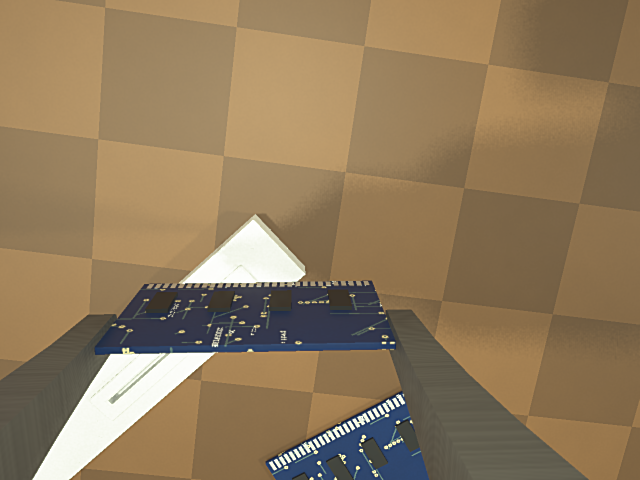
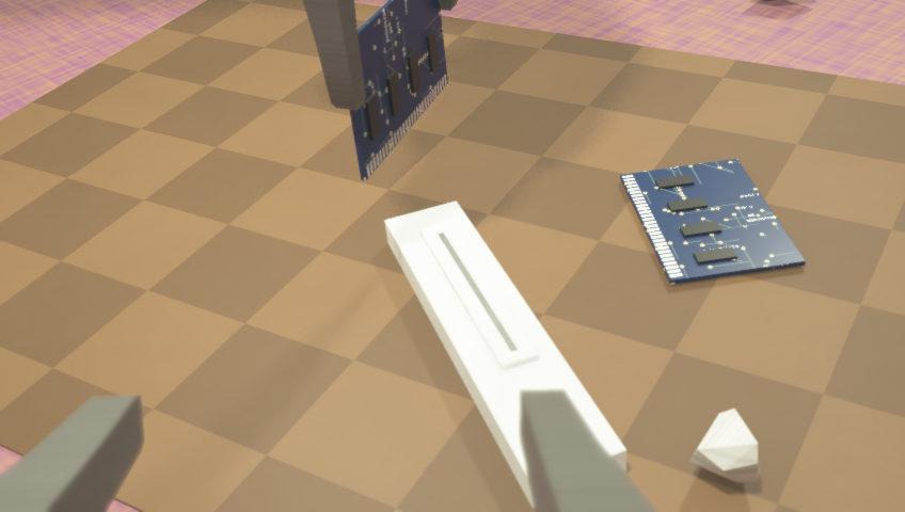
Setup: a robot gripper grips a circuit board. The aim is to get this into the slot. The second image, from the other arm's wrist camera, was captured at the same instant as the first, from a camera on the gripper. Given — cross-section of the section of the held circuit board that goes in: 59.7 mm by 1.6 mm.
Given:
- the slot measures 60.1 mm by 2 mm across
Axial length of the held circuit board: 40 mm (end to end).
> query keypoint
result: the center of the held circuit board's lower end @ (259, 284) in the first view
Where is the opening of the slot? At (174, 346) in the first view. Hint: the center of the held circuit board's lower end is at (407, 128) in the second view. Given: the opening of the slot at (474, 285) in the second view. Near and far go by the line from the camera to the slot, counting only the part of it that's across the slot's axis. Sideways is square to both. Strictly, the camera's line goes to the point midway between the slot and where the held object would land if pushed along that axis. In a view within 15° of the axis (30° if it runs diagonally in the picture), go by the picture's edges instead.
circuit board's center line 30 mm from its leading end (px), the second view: (395, 35)
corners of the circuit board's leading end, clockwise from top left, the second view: (442, 84), (447, 84), (367, 179), (362, 179)
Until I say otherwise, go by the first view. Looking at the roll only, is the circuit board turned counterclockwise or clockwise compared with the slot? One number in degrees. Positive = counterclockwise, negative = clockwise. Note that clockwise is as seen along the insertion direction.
-42
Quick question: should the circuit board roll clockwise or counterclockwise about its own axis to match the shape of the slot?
counterclockwise
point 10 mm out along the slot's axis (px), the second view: (471, 257)
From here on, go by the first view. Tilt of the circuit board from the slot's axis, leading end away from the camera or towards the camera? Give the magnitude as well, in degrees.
0 degrees
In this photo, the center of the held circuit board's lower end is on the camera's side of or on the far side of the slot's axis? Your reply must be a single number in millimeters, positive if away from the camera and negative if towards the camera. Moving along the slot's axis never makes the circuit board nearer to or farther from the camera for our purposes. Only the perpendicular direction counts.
-39.3
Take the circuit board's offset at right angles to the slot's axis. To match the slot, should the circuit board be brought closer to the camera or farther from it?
Farther
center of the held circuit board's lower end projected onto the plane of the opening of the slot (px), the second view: (418, 213)
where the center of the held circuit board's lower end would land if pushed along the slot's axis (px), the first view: (265, 254)
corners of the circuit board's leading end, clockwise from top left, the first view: (148, 283), (368, 280), (368, 286), (148, 289)
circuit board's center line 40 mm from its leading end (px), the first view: (246, 348)
